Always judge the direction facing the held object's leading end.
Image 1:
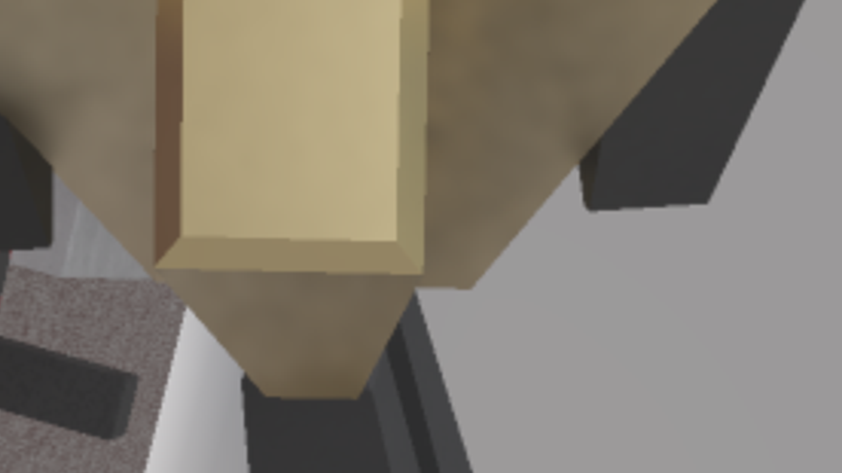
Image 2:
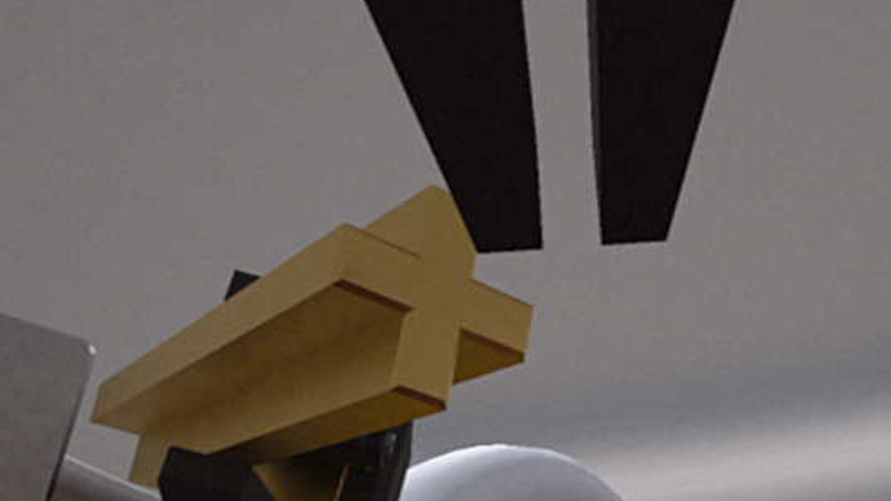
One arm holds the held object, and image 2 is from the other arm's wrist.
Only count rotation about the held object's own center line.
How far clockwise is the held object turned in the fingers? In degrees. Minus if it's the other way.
-5
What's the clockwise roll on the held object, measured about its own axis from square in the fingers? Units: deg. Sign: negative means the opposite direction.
-5
